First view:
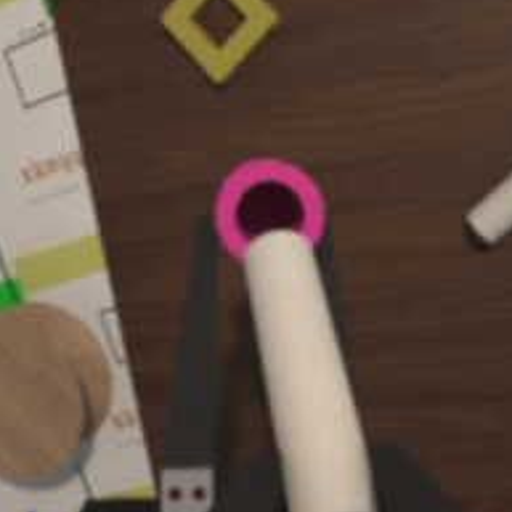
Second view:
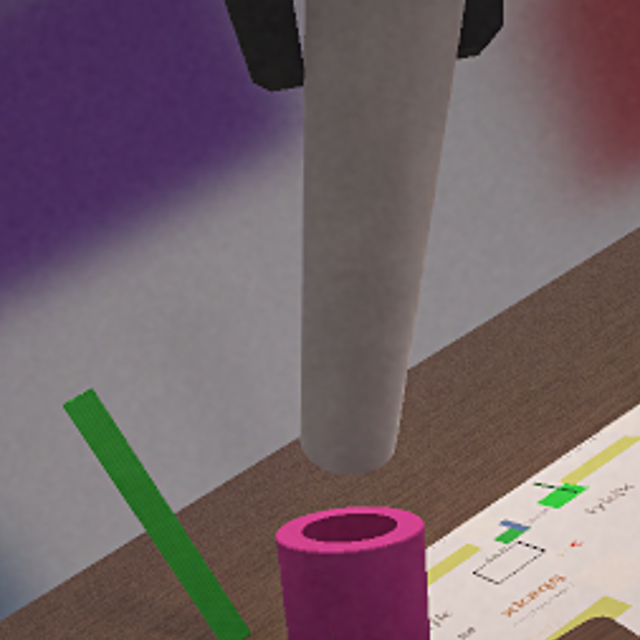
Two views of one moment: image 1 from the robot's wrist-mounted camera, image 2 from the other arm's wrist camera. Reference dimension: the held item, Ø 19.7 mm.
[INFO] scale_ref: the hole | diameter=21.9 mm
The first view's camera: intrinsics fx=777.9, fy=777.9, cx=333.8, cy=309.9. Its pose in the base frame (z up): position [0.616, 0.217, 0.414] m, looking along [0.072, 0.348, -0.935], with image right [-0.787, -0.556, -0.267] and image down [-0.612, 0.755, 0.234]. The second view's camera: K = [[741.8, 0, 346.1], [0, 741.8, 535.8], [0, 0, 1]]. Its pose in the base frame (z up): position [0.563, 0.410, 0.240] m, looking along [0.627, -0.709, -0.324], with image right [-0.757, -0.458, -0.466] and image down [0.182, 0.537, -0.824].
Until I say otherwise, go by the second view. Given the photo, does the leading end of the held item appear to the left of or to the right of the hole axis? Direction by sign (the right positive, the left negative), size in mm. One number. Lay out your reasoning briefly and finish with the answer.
Tip at (348, 442), hole at (349, 527)
Gap along the axis ≈ 20.9 mm
Pushed straight in, it lands at (356, 539)
Its miss has a component of 5.5 px to the right
Scale that way ≈ 4.54 px/mm
Offset = 5.5 / 4.54 = 1.2 mm
So: 1.2
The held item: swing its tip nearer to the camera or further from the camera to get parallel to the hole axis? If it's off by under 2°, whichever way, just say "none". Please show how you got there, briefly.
If it were straight, the held item would be seen about 79° from end-on
It's seen about 45° from end-on
Its rear end leans 79 - 45 = 34° nearer to the camera, so its tip points further from the camera
So: nearer
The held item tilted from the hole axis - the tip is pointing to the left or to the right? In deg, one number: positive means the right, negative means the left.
-7
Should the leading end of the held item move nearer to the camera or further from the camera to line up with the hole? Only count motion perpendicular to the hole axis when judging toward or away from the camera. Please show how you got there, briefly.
Tip at (348, 442), hole at (349, 527)
Gap along the axis ≈ 20.9 mm
Pushed straight in, it lands at (356, 539)
Its miss has a component of 12.5 px nearer to the camera
Scale that way ≈ 1.36 px/mm
Offset = 12.5 / 1.36 = 9.2 mm
So: further
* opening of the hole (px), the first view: (270, 216)
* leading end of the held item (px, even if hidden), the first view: (277, 254)
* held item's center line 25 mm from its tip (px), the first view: (292, 318)
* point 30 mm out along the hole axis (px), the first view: (276, 225)
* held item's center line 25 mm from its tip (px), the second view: (356, 343)
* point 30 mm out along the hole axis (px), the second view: (337, 393)
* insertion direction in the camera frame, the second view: [0.08, 0.95, 0.30]
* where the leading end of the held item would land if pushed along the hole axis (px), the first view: (273, 245)
